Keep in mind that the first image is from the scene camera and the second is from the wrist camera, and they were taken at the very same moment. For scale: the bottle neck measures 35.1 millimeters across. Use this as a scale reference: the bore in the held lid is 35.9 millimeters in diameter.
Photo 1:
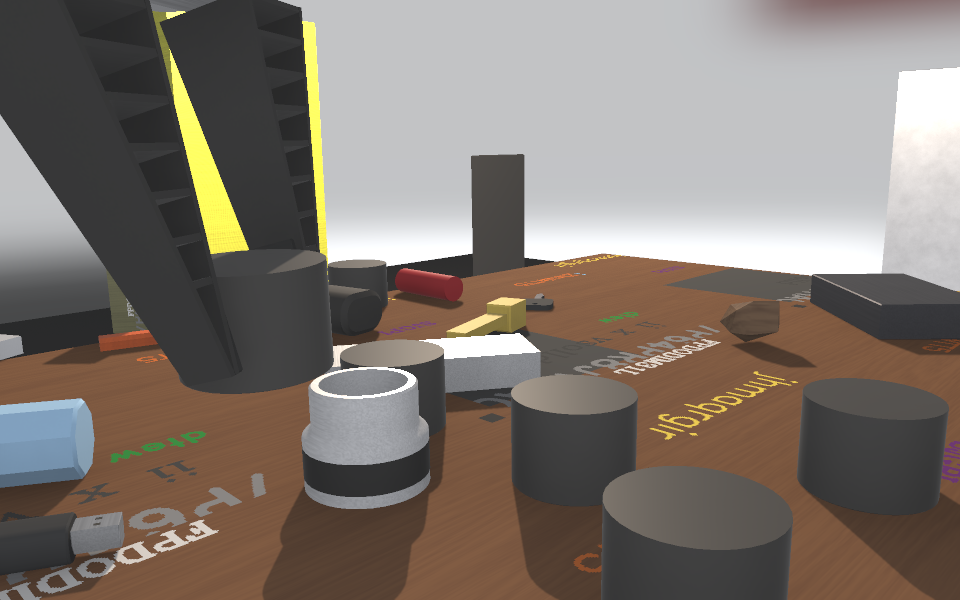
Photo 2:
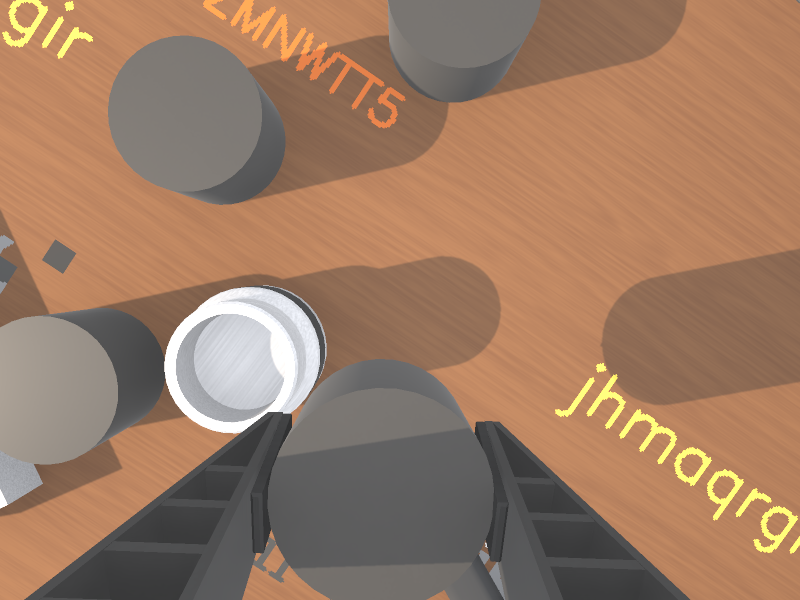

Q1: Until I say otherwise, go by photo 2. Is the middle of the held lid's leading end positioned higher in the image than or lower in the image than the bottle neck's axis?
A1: Lower
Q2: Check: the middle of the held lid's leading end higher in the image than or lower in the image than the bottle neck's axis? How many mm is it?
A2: Lower, 15 mm
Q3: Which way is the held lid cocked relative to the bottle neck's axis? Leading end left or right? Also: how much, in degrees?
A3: Left, 2 deg
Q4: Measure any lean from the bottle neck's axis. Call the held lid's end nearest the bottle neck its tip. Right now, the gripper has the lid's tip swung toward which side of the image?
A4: Left
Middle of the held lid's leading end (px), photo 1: (258, 368)
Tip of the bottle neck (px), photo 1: (363, 381)
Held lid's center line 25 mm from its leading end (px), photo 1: (249, 279)
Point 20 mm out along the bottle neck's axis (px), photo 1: (360, 321)
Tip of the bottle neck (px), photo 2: (230, 368)
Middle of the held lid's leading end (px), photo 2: (381, 444)
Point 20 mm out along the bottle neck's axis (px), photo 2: (202, 385)
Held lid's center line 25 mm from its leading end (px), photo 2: (381, 489)
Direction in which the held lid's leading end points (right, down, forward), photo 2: [-0.04, -0.05, 1.00]
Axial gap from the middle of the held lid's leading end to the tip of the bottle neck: 15 mm
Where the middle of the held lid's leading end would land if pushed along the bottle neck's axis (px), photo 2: (383, 424)
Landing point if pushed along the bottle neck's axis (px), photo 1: (262, 422)
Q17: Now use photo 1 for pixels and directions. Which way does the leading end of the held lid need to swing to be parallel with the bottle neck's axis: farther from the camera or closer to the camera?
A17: Closer
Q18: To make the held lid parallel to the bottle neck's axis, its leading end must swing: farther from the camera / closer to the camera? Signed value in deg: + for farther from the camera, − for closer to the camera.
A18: -2
